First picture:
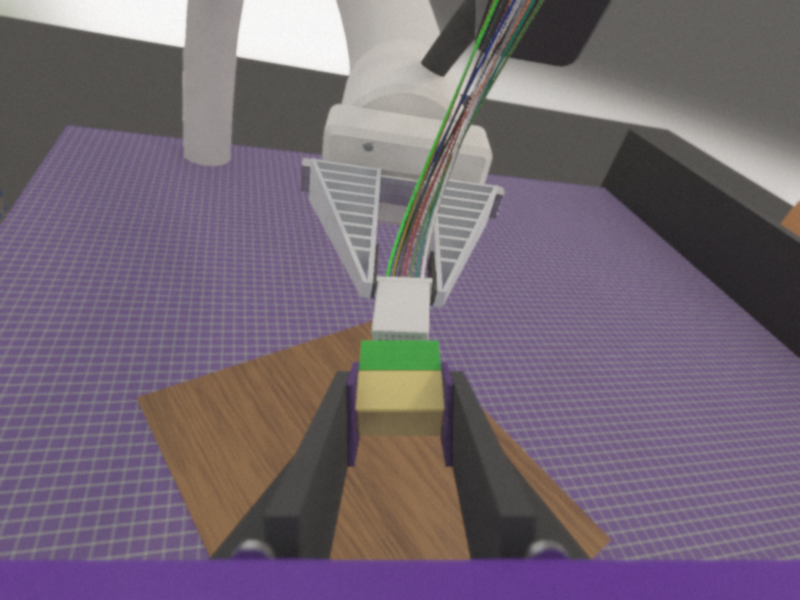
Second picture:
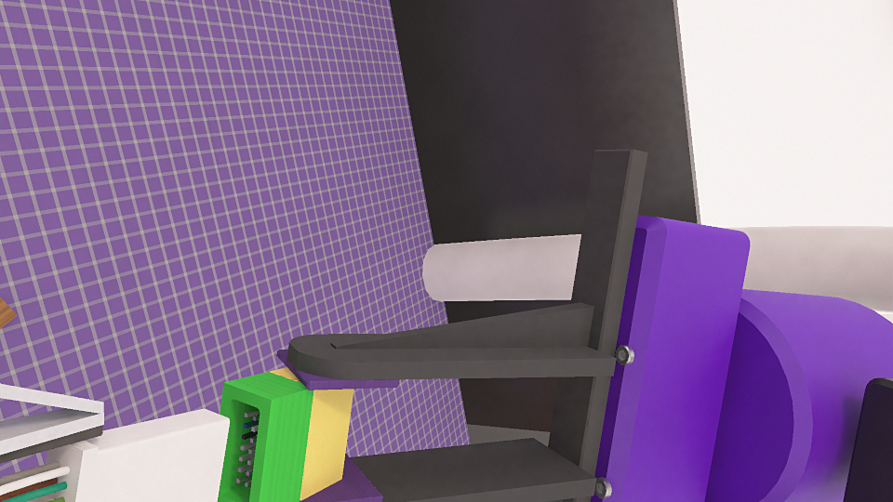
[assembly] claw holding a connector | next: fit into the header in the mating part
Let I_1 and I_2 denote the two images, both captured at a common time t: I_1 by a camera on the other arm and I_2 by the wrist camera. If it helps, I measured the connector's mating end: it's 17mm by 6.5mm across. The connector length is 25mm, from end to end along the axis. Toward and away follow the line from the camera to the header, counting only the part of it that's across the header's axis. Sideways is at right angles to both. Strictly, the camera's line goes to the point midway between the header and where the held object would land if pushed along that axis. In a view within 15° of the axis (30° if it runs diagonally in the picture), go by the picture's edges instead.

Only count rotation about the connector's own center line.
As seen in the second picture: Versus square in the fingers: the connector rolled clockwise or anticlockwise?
clockwise
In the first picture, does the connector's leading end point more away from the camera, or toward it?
toward
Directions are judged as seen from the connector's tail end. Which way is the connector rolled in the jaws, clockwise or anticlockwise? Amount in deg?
clockwise, 9°
